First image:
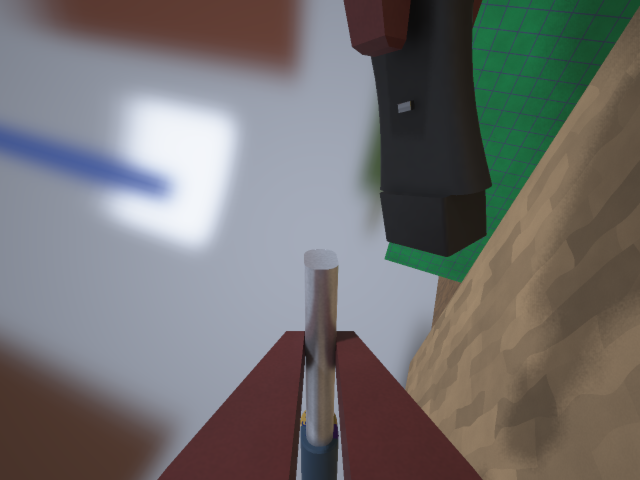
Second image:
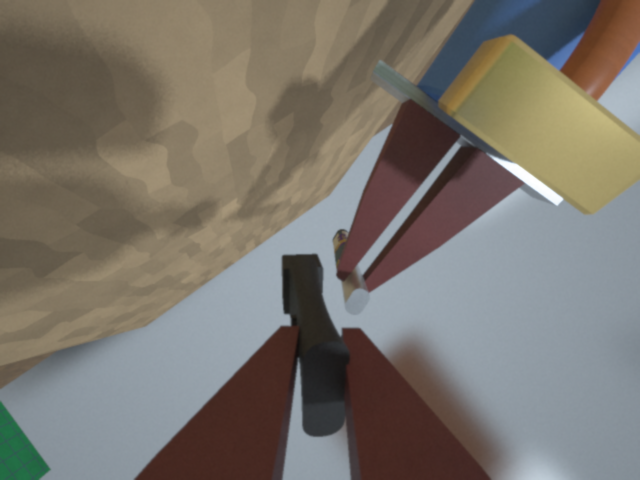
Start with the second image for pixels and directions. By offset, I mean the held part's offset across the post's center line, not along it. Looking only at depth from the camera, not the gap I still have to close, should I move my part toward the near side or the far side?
Toward the far side.

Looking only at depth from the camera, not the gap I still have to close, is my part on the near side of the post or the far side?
It's on the near side.

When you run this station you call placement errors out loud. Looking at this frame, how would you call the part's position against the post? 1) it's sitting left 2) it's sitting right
1

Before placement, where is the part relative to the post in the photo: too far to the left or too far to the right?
It's too far to the left.

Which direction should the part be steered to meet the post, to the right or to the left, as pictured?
It should be steered to the right.

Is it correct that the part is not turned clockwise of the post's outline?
Yes

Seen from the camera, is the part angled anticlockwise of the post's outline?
Yes

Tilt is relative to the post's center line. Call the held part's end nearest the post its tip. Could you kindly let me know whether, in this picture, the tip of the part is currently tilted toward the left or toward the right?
The tip is tilted toward the left.

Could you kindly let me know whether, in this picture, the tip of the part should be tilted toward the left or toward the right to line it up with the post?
The tip should be tilted toward the right.

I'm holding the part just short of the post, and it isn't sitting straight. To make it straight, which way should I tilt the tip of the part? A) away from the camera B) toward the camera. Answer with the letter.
A
